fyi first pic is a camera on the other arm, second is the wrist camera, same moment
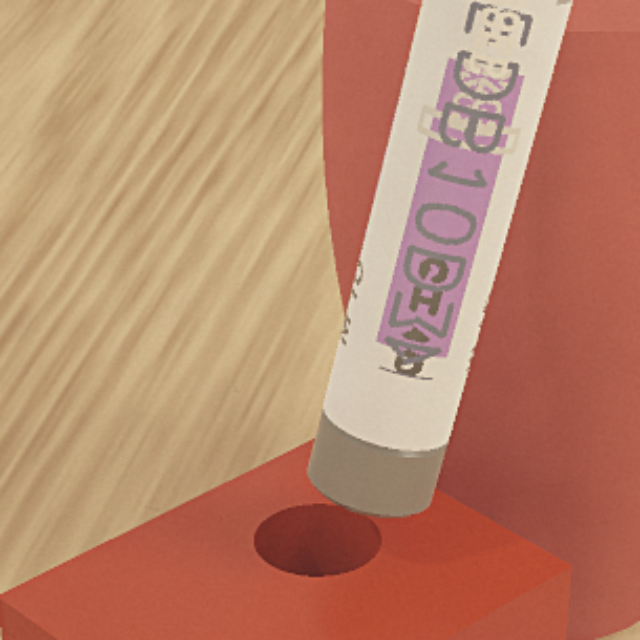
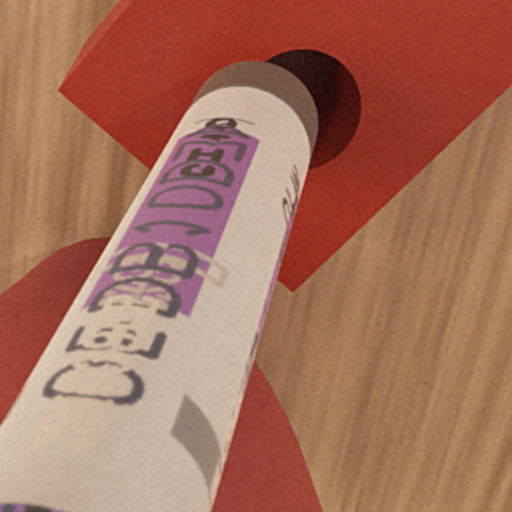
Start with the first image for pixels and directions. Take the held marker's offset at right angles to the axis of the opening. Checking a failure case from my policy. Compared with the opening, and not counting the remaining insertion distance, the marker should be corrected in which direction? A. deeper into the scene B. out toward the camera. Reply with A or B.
A
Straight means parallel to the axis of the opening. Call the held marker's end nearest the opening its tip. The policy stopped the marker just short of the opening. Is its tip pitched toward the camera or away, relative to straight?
Its tip is pitched toward the camera.
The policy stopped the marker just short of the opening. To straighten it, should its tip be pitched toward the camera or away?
Its tip should be pitched away from the camera.
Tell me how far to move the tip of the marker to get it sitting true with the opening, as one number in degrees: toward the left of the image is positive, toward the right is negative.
-13°
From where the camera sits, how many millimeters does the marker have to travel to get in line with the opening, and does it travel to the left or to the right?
7.1 mm, to the left
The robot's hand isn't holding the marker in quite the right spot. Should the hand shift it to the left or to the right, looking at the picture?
It should shift it to the left.
